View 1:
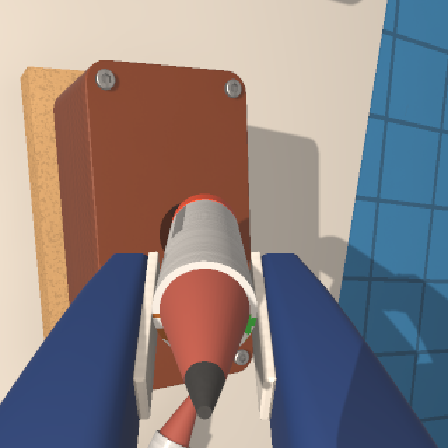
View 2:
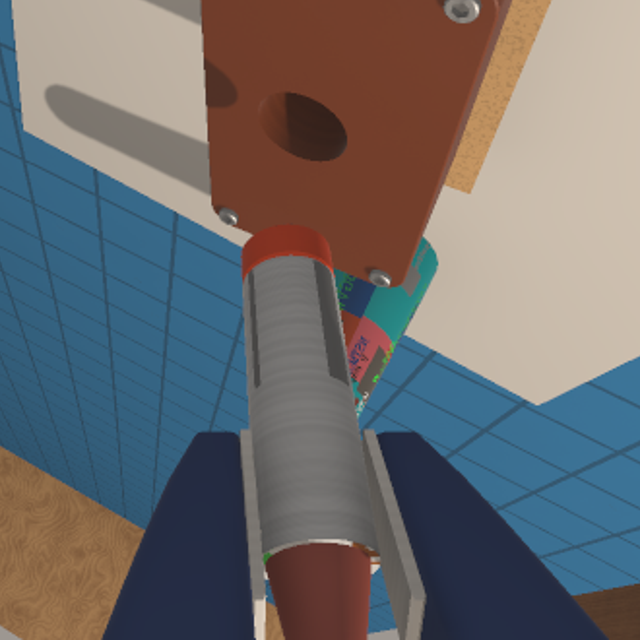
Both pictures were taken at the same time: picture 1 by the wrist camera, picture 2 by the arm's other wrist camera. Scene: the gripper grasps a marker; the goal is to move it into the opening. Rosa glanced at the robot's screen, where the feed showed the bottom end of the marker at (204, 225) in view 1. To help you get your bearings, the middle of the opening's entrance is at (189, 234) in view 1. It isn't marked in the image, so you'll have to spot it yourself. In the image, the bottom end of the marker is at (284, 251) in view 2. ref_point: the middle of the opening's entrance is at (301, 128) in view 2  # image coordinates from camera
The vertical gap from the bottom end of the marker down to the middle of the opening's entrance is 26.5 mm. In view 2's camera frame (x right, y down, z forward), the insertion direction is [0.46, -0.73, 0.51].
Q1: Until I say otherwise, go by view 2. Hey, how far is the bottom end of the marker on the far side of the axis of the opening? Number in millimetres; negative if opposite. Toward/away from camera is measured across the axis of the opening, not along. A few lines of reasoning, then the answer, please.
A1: View 2: leading end at (284, 251), opening at (301, 128)
View 1: leading end at (204, 225), opening at (189, 234)
Let g be the gap along the axis, d the offset away from view 2's camera, and s the offset to the right in view 2
s ≈ 8.6 mm
In view 2 it looks 22.0 mm out along the axis: 0.8 g + 0.6 d - 0.02 s = 22.0
In view 1 it looks -2.6 mm across the axis (down is positive): -0.99 d - 0.1 s = -2.6
Solving: g = 26.4 mm, d = 1.8 mm
Answer: 1.8
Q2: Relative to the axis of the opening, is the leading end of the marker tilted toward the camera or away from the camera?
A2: away
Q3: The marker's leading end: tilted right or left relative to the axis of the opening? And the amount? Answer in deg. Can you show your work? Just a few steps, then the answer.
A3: Leading end at (284, 251)
50 mm back along its center line: (312, 512)
If it were straight, that would be at (157, 498)
The difference has a component of 135.4 px right
At about 6.79 px/mm, that's 135.4 / 6.79 = 19.9 mm
Its rear end leans asin(19.9 / 50) = 23° that way, so its leading end points left
Answer: 23 degrees left
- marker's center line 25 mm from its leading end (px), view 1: (204, 253)
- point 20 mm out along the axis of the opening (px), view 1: (220, 236)
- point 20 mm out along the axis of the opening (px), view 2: (261, 200)
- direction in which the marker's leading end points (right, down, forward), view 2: [0.00, -0.67, 0.74]
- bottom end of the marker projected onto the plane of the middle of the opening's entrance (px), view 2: (336, 151)
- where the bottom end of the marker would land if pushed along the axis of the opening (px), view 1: (164, 224)
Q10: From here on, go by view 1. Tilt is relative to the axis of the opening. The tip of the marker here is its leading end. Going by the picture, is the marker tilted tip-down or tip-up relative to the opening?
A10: tip-up
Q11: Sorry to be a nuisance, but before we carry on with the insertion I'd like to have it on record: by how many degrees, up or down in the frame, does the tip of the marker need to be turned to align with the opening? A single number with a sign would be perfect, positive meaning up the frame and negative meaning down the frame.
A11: -14°
